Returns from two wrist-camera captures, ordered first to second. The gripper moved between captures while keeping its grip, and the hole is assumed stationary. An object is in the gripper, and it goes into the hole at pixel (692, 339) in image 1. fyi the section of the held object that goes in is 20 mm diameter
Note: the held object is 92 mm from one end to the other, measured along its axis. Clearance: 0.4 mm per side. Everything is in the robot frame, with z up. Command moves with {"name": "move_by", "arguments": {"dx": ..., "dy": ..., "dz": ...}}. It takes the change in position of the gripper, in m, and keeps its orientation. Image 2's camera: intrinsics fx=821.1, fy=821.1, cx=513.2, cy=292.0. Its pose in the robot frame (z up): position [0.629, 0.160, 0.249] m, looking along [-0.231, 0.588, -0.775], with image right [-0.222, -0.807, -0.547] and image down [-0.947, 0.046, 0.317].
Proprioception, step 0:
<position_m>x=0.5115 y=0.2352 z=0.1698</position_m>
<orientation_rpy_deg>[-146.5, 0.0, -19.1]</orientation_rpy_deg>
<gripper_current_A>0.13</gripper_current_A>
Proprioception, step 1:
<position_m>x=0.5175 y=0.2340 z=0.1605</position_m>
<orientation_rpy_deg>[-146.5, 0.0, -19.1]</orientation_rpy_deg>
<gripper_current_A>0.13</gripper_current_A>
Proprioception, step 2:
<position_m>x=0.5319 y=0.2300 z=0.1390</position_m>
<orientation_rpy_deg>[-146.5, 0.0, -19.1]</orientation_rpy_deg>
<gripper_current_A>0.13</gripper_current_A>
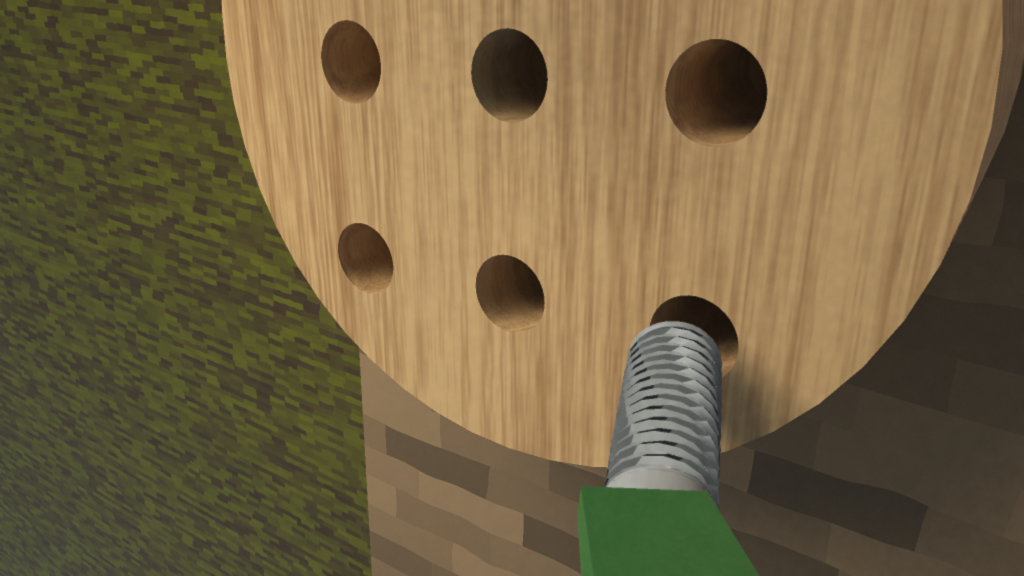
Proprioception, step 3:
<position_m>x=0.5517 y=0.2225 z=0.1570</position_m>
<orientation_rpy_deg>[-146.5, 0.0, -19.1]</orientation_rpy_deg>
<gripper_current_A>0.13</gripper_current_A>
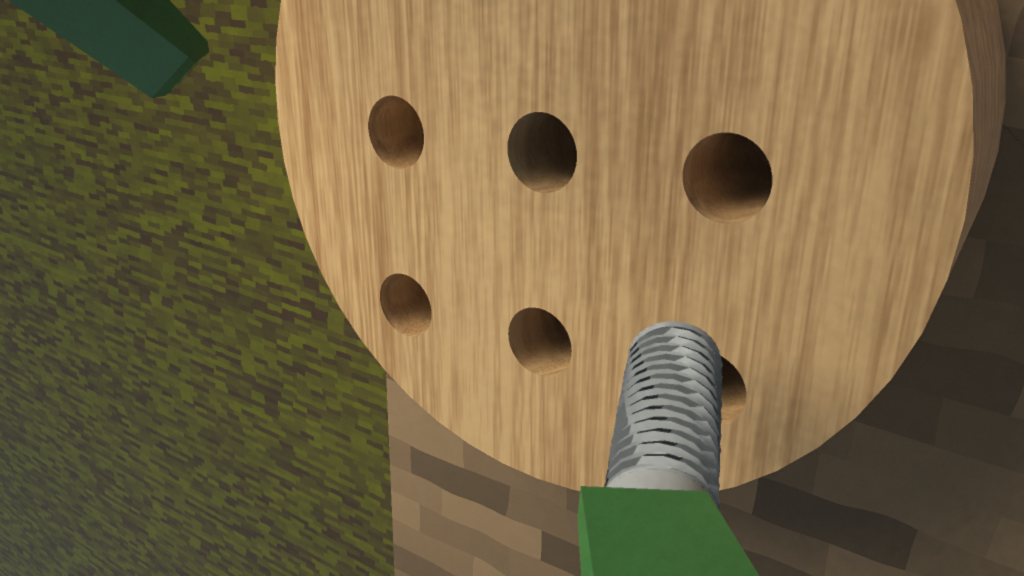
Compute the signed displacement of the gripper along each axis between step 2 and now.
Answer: x=0.0198 y=-0.0075 z=0.0180

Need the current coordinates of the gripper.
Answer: x=0.5517 y=0.2225 z=0.1570
